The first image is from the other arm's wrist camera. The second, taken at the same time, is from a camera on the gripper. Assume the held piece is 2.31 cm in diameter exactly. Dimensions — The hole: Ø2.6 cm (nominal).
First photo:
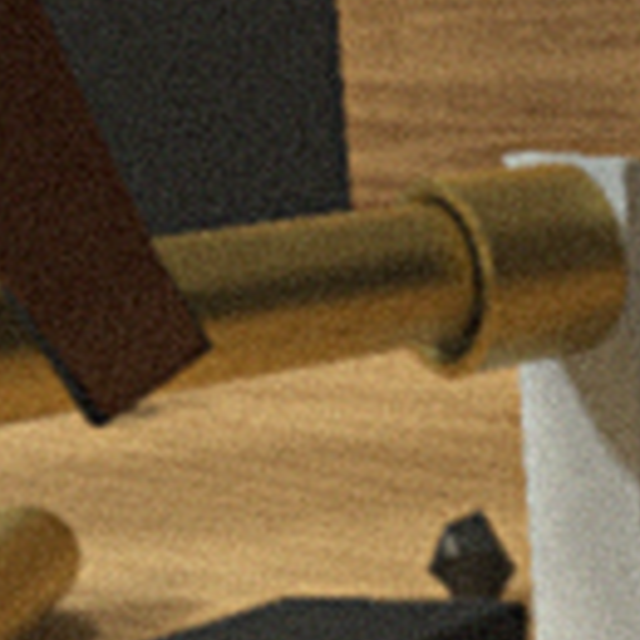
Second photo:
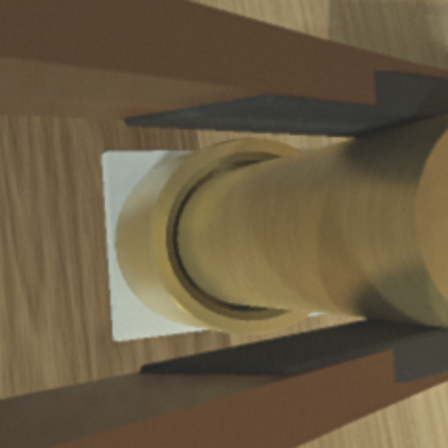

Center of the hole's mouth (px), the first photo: (435, 279)
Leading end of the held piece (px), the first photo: (434, 272)
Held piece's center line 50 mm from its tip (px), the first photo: (143, 319)
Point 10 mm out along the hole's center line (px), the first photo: (382, 287)
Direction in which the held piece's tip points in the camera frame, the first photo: [0.77, -0.11, 0.63]
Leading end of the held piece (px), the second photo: (250, 236)
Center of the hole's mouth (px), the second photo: (256, 235)
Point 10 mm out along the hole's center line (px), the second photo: (276, 233)
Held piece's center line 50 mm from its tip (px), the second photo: (374, 227)
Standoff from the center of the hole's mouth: 0.2 mm
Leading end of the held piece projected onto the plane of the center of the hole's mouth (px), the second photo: (249, 236)
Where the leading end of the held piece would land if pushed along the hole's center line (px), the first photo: (435, 272)
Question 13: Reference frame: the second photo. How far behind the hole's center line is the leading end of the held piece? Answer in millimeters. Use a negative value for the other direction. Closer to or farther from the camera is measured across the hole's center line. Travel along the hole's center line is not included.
-1.1
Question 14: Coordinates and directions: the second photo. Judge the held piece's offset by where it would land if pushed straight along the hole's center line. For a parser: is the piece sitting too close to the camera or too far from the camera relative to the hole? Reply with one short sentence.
It is too close to the camera.
